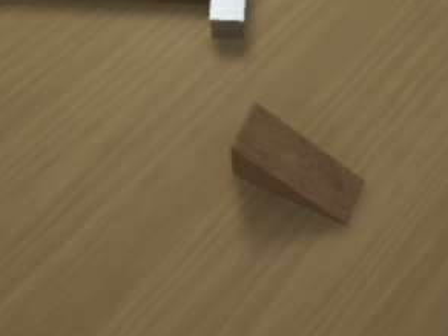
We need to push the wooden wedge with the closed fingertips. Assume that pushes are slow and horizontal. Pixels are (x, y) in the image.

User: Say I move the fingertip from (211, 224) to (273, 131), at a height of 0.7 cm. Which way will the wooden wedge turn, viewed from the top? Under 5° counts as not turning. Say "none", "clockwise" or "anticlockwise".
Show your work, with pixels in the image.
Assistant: In the image, it goes mostly up.
The center of mass is at (283, 162). Projected to the push's height, it's at (282, 167).
The push's line passes left of the center of mass.
Pushing up, left of the center of mass, turns it clockwise.
Answer: clockwise
